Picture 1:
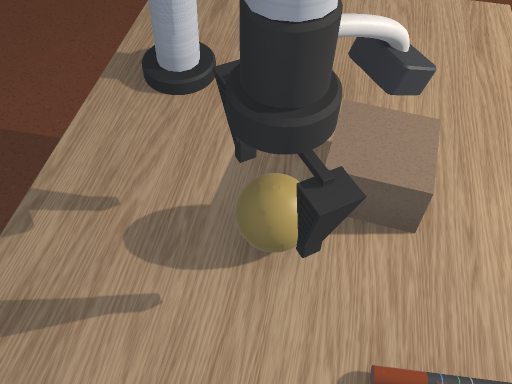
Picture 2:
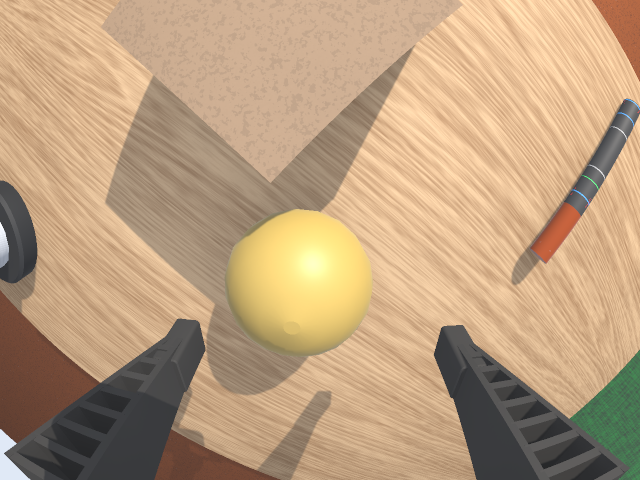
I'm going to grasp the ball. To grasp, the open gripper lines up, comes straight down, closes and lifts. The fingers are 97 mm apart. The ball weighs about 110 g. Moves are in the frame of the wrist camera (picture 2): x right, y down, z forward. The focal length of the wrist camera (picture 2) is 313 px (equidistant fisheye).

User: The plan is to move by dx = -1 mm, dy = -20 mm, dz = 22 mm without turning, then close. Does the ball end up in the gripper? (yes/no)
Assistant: yes
